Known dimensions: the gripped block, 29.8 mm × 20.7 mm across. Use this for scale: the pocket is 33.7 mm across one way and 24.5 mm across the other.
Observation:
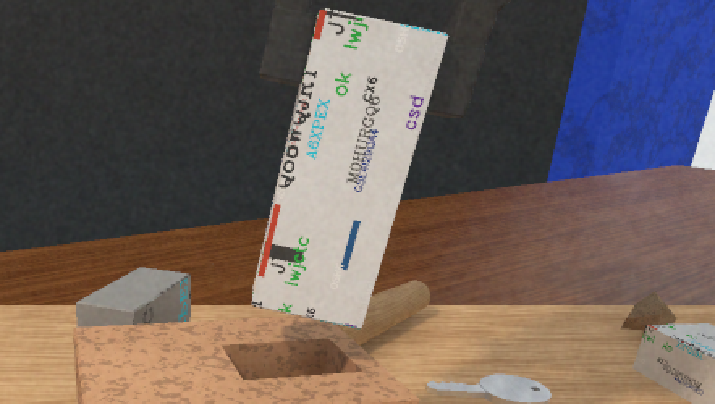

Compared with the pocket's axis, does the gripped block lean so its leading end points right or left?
Left

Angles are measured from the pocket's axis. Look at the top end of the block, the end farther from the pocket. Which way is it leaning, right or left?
Right

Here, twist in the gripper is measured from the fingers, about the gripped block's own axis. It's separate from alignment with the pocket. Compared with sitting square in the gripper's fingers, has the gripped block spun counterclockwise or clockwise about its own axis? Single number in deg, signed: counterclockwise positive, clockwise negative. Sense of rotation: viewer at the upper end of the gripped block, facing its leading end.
0.0

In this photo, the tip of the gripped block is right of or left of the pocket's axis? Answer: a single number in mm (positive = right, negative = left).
+3

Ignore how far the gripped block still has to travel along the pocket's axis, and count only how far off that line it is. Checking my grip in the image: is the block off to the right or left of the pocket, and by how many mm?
Right, 3 mm

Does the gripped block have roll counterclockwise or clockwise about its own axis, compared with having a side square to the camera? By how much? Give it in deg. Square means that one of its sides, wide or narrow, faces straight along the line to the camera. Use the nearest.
Counterclockwise, 6.4°

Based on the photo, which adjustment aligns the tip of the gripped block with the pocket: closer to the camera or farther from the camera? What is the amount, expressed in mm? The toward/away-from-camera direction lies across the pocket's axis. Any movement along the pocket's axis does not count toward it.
Closer, 5 mm

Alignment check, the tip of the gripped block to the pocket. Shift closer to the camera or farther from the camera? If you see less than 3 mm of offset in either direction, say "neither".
Closer

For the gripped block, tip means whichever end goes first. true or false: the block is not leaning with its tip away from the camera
true

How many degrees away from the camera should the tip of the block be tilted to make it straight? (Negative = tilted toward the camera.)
4.3°

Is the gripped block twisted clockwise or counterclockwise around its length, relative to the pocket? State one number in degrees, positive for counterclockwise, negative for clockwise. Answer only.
-18.0
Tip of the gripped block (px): (304, 308)
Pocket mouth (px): (289, 357)
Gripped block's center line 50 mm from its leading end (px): (352, 121)
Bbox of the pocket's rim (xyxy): [221, 338, 363, 380]
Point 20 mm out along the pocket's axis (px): (295, 289)
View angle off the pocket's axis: 67.1°
